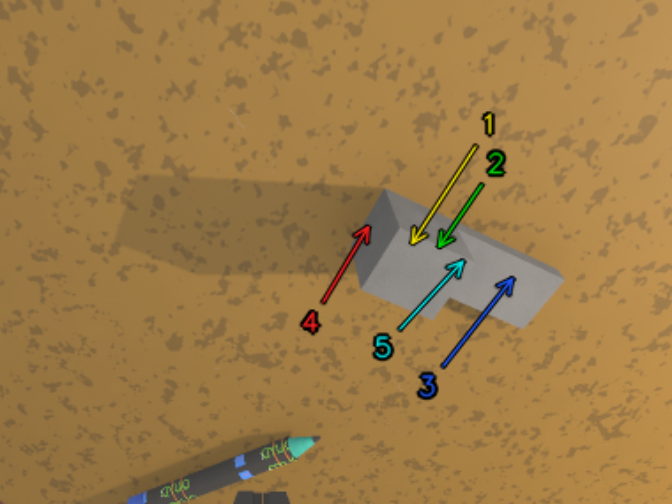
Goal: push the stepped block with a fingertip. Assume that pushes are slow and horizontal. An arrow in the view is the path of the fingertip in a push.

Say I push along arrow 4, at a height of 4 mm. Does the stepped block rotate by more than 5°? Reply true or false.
true
